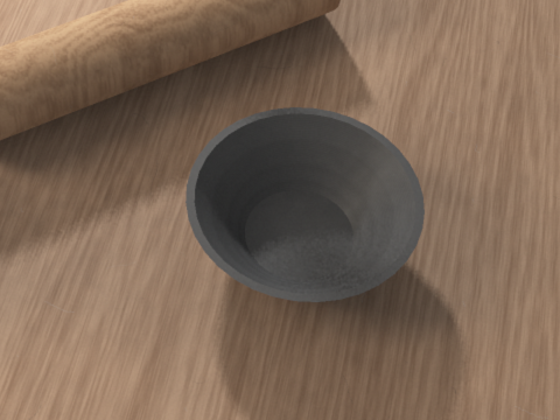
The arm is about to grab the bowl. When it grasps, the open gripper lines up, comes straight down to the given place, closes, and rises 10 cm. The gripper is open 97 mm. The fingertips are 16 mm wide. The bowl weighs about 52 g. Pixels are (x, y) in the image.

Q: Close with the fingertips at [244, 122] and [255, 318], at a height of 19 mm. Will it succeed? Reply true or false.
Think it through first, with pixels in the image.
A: Way in: clear.
The fingers overlap it by 11 mm from their tips.
Width at the pads: 90 mm
Once gripped, the pads press on it about 10° from head-on.
Weight: about 52 g
Center of mass: [301, 222], 22 mm horizontally from the middle of where it's gripped
The pads can hold that.
Answer: true
